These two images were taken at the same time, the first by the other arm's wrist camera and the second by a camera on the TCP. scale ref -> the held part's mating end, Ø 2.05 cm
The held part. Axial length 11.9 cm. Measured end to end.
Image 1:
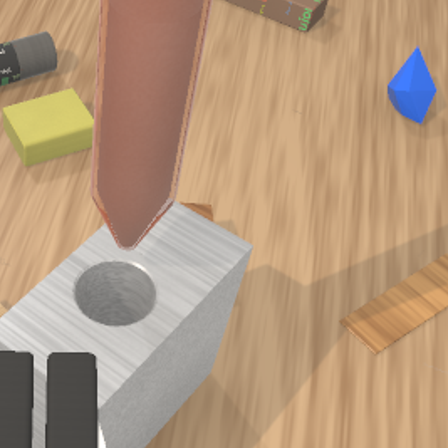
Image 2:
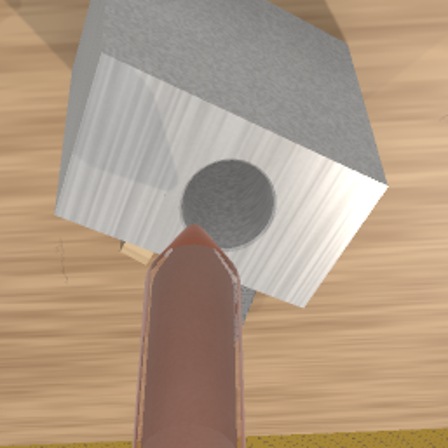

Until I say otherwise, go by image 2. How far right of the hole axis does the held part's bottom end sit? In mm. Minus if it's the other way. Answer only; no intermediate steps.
-8.1
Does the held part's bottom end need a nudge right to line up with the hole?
yes
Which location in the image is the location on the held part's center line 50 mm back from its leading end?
[190, 395]
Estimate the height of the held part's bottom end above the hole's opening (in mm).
10.3 mm
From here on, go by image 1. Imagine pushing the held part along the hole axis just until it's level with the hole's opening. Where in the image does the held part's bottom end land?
[124, 268]
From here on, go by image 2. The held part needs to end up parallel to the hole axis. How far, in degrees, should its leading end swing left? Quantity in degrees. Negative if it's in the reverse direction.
2
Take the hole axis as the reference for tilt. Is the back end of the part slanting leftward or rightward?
It slants leftward.
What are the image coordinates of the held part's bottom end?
[193, 234]
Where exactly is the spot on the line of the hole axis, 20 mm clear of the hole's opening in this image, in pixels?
[232, 262]
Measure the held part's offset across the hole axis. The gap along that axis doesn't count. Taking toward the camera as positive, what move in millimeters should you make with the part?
-1.0 mm
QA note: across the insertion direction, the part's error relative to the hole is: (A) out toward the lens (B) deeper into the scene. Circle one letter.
A
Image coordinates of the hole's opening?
[227, 208]
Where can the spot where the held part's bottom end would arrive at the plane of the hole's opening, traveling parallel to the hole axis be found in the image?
[192, 207]
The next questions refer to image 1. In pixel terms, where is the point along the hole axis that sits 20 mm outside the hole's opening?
[120, 241]
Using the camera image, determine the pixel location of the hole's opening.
[115, 291]
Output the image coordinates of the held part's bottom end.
[126, 243]
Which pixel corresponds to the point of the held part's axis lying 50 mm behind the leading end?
[147, 72]
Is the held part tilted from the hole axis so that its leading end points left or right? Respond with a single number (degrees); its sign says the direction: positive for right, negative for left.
0
